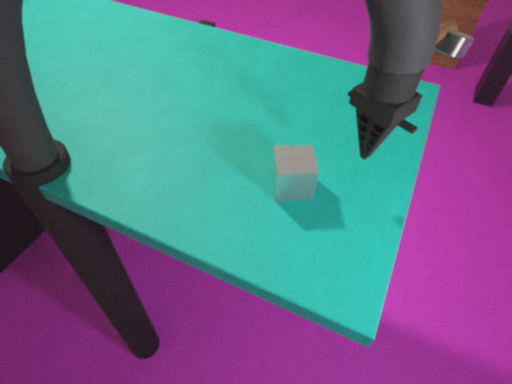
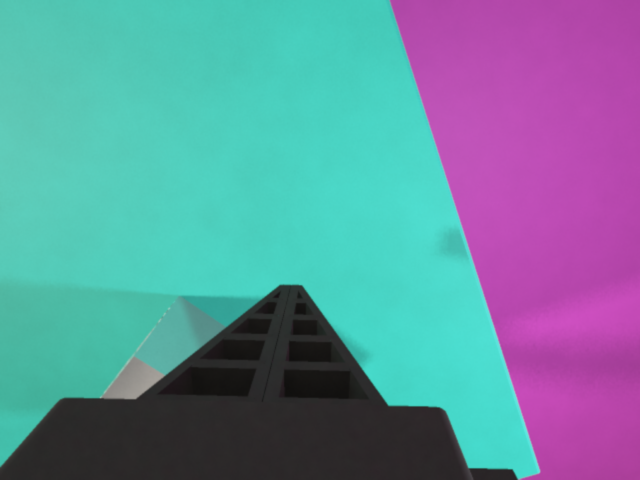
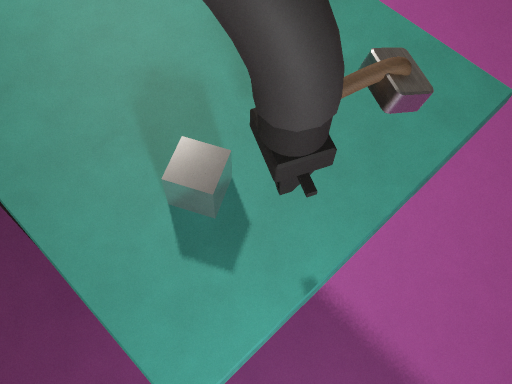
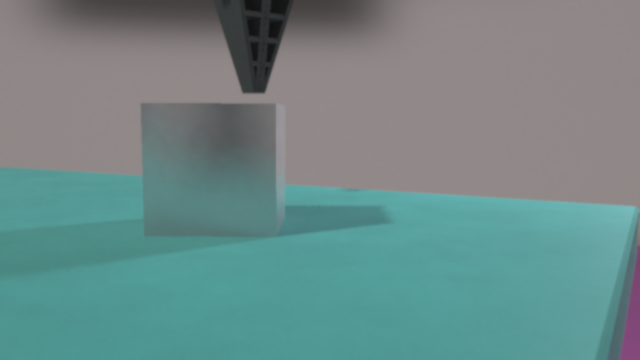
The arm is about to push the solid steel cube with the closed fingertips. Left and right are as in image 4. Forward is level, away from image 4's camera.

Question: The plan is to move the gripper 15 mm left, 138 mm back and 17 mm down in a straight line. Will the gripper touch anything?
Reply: Yes
